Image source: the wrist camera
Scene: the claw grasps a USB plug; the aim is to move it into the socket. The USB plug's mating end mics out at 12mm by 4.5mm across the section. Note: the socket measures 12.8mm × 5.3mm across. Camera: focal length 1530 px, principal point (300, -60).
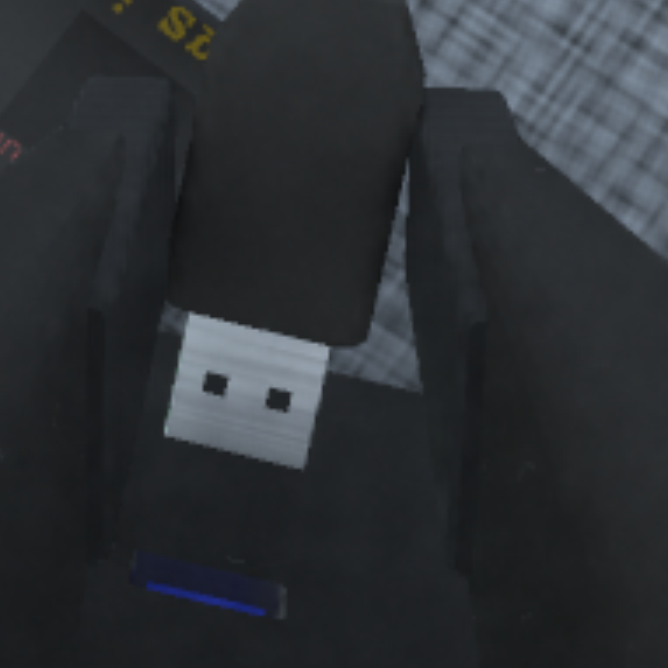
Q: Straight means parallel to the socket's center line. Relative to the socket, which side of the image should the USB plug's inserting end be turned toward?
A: Left
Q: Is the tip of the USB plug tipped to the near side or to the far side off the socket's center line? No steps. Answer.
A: Far side
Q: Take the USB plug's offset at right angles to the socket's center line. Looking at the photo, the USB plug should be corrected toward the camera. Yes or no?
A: Yes
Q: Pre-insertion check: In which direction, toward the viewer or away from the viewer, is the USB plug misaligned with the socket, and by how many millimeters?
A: Away from the viewer, 5.8 mm
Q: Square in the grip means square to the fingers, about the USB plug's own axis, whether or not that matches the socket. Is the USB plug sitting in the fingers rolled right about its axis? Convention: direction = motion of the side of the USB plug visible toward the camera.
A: No
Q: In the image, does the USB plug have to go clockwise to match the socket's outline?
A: No.
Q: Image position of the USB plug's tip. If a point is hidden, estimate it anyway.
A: (237, 442)
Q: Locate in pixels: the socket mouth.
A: (208, 584)
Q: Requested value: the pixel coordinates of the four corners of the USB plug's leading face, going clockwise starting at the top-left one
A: (173, 413), (310, 447), (304, 473), (162, 438)
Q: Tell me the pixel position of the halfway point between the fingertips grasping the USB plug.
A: (291, 177)
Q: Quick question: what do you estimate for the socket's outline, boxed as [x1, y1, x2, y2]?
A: [126, 549, 285, 621]
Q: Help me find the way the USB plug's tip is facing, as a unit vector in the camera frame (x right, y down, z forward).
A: [-0.20, 0.97, 0.17]
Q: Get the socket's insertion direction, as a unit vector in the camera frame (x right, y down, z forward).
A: [-0.24, 0.96, 0.11]
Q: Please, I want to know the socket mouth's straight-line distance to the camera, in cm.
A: 13.4 cm
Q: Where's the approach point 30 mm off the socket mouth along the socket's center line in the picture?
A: (298, 232)
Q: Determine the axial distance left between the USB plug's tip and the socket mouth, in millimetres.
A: 9.5 mm
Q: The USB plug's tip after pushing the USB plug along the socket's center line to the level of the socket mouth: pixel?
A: (210, 546)
